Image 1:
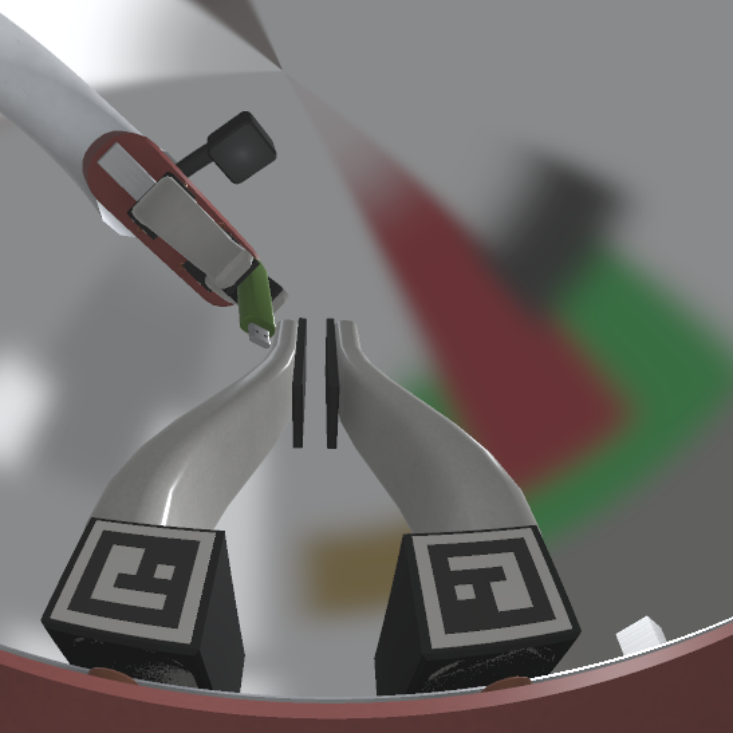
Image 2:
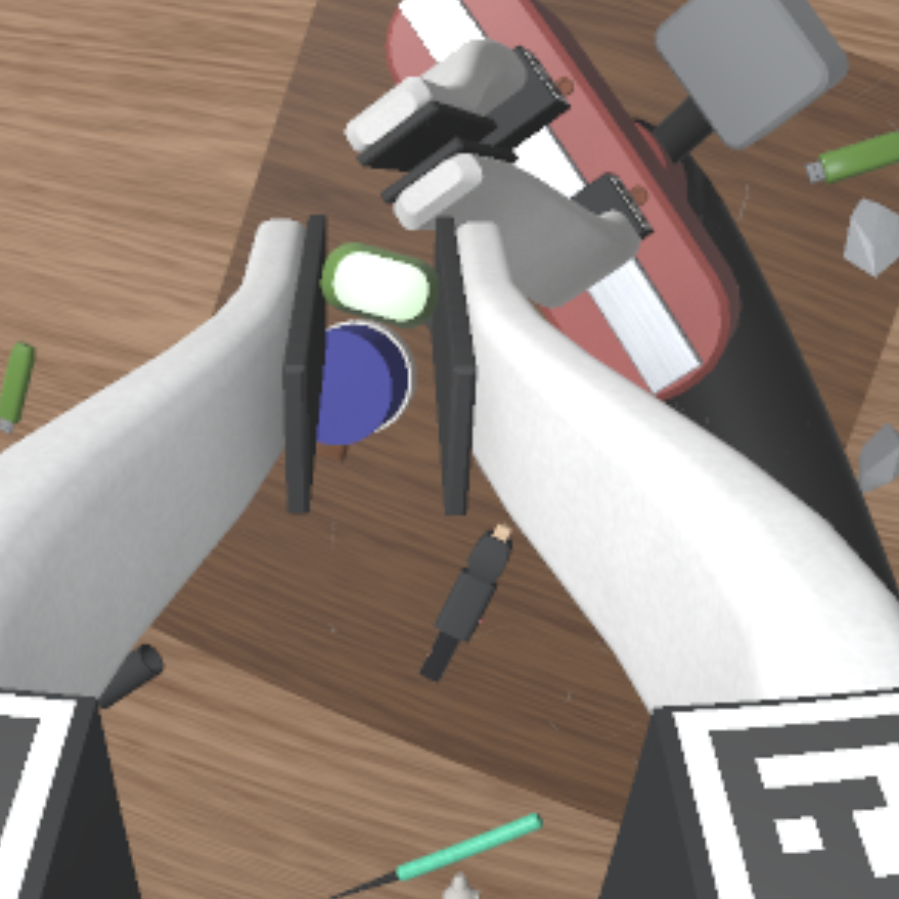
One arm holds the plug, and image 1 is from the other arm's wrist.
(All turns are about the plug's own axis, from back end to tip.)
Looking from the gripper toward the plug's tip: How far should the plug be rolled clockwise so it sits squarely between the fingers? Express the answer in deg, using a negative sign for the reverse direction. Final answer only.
-15
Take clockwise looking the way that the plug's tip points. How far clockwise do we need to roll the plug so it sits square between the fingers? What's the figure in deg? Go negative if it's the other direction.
-15
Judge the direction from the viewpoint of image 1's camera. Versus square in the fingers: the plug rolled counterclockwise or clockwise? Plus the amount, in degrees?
15° counterclockwise
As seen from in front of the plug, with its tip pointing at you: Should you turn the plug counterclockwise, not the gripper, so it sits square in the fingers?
no
